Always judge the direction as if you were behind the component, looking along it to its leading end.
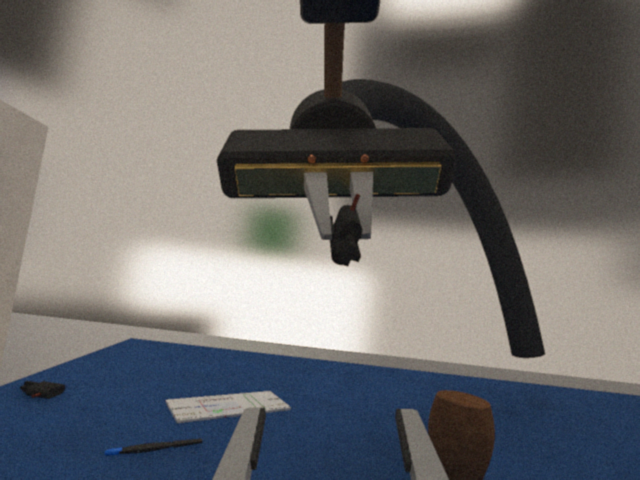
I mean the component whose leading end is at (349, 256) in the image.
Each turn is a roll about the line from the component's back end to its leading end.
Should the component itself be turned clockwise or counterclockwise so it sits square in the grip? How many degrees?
clockwise, 19°
